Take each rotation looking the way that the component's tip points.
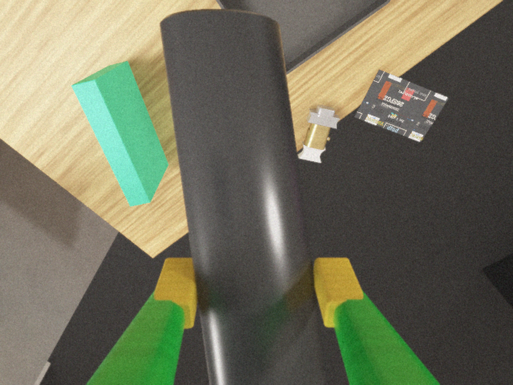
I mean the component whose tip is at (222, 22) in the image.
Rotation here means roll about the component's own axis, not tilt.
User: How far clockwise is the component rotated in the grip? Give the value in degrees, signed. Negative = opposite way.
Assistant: 20.3
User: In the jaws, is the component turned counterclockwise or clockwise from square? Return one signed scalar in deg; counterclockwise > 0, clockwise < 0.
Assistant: -20.3
